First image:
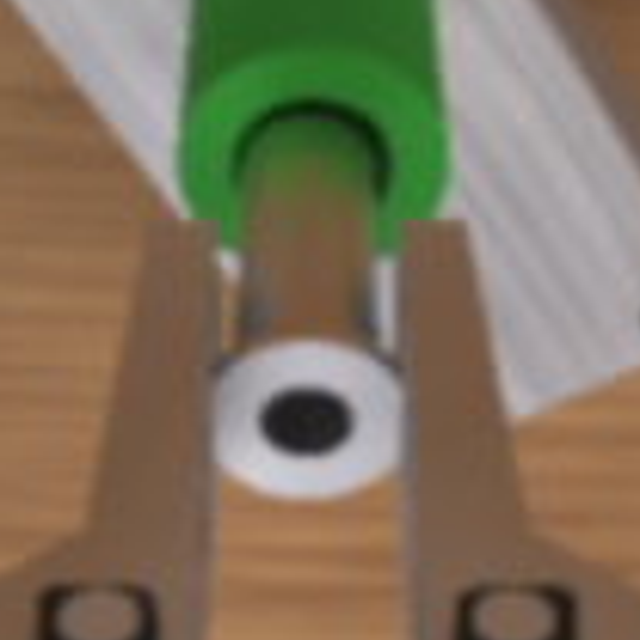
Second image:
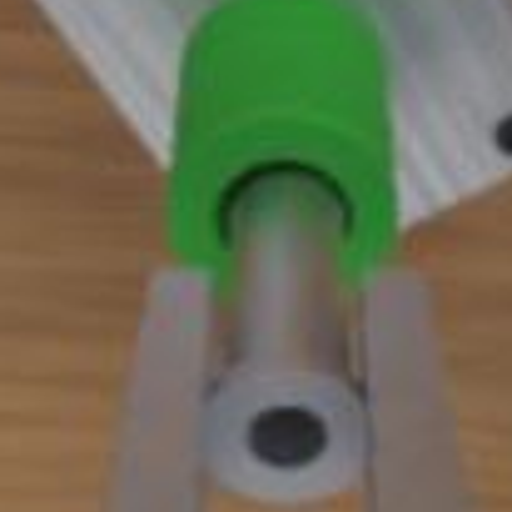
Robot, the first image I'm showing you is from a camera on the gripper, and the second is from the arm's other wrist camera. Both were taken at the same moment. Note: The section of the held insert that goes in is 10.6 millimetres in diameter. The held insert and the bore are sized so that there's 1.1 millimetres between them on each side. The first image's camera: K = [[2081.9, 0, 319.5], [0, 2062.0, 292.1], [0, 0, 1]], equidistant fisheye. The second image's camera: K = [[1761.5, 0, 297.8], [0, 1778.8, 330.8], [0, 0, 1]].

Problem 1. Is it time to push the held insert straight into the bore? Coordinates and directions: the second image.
Yes. It's lined up and straight, so push it straight in.
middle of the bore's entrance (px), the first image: (312, 167)
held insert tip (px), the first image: (307, 170)
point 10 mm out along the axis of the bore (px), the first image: (312, 239)
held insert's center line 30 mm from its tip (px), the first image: (306, 411)
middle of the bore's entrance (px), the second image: (282, 220)
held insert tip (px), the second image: (287, 220)
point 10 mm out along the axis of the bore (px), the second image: (282, 282)
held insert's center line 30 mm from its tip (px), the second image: (287, 428)
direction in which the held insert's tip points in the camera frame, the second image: [0.00, -0.61, 0.79]
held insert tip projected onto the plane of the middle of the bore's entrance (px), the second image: (287, 219)
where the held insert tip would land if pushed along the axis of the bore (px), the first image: (307, 169)

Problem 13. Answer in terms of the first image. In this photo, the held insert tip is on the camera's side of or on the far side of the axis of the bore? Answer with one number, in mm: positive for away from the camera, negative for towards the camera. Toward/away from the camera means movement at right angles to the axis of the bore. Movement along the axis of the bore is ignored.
0
